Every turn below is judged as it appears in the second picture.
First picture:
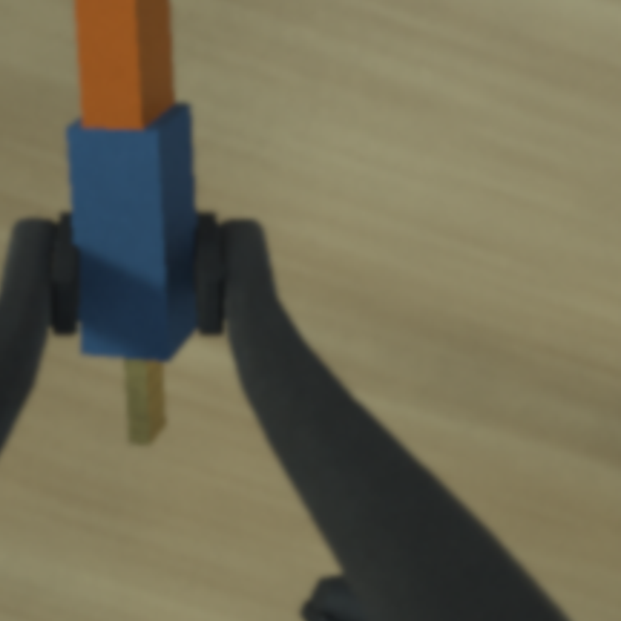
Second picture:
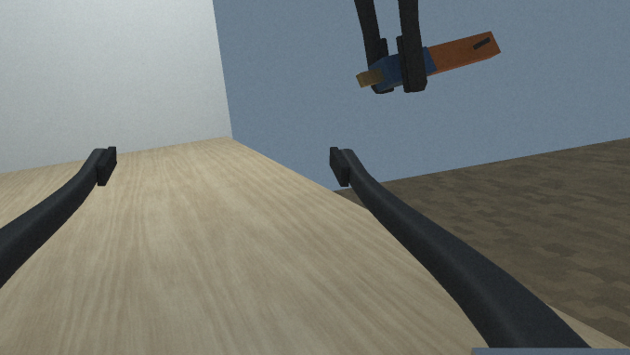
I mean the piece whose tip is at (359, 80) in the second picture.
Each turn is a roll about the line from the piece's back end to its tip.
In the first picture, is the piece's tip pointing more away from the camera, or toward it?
Away
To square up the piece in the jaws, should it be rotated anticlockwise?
No
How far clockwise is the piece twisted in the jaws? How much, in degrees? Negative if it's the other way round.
-19
